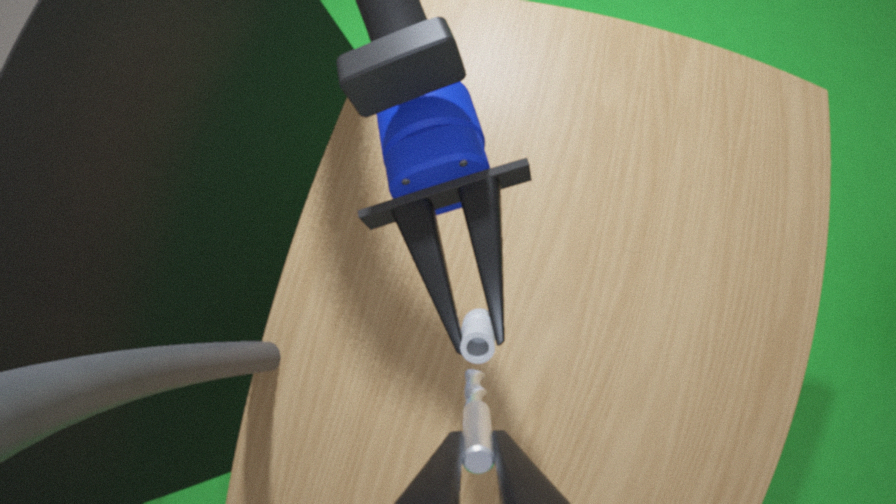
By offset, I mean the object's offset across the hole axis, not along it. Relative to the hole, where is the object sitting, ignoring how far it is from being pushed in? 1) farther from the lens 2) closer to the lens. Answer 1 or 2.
1

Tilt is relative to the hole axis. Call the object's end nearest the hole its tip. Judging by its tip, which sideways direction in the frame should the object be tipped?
Right

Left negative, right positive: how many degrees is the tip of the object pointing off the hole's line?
-2.5°

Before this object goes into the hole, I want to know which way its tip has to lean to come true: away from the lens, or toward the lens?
Toward the lens
